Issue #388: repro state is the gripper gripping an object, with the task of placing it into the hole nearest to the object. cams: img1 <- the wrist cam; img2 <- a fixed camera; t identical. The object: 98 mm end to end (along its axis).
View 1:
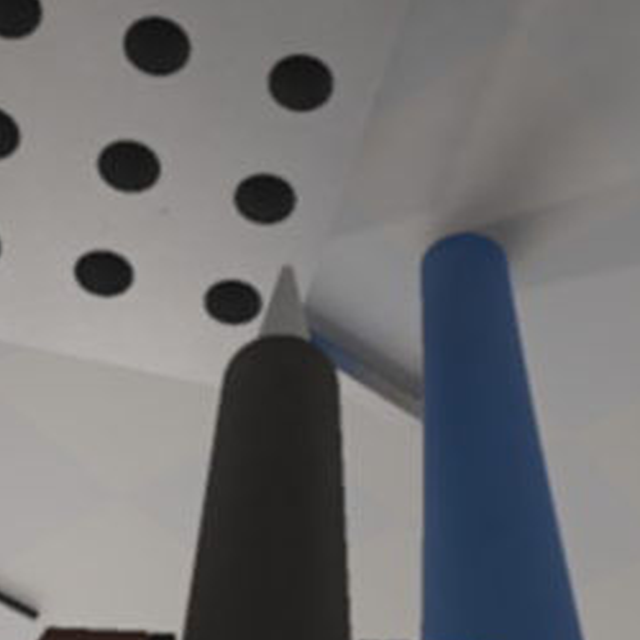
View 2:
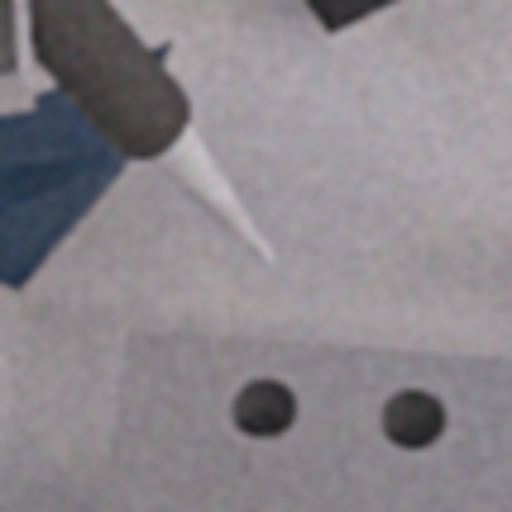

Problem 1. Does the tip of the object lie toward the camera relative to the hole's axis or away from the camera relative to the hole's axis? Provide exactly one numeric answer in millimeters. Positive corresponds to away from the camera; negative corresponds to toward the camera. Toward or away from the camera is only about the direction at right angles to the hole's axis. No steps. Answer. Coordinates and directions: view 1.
2

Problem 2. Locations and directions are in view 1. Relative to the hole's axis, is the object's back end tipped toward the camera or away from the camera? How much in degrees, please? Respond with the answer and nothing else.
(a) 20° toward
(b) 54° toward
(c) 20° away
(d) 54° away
a

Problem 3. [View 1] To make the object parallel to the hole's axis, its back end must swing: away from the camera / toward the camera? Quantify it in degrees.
away, 20°
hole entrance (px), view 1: (300, 83)
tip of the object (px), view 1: (287, 270)
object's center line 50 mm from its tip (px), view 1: (277, 453)
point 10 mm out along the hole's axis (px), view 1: (299, 124)
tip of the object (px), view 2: (267, 258)
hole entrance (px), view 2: (264, 408)
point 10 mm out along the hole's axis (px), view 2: (261, 369)
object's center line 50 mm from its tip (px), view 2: (100, 62)
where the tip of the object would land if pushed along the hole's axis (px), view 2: (278, 411)
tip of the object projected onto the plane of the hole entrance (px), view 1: (295, 94)
